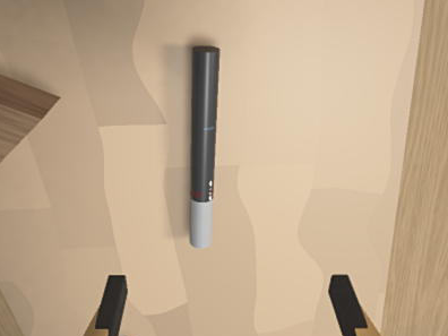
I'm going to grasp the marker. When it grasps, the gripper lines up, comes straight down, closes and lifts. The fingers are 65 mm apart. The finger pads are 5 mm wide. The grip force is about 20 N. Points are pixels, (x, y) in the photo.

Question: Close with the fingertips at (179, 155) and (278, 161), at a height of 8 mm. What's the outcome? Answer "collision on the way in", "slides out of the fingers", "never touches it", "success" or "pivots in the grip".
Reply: success
